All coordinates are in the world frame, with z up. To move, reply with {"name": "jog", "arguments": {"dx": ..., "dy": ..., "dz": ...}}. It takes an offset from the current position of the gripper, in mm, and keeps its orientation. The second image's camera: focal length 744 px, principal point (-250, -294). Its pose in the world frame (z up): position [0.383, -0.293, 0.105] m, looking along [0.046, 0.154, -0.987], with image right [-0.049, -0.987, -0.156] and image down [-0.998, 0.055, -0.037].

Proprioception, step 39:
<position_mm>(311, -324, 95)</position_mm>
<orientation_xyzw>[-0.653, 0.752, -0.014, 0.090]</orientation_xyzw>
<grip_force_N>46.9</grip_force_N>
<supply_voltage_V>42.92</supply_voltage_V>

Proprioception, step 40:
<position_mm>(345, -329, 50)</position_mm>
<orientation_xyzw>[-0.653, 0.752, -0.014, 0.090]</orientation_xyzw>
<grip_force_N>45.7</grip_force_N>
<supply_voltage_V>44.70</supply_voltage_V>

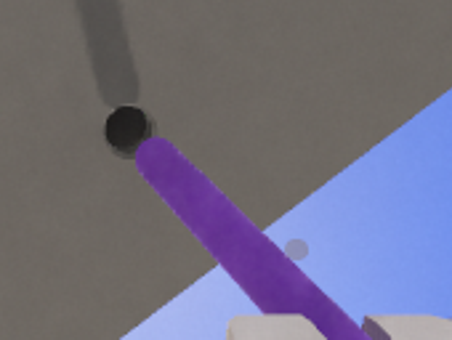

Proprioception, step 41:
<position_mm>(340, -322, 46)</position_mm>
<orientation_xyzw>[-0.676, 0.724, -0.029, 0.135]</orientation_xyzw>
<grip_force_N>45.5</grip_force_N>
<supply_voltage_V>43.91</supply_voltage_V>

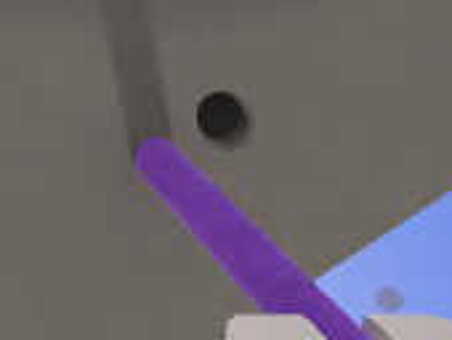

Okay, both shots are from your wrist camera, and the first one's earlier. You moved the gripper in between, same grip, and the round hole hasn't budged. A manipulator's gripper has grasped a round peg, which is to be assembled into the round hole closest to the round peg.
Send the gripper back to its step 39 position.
{"name": "jog", "arguments": {"dx": -29, "dy": -2, "dz": 49}}
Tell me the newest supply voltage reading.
43.91 V
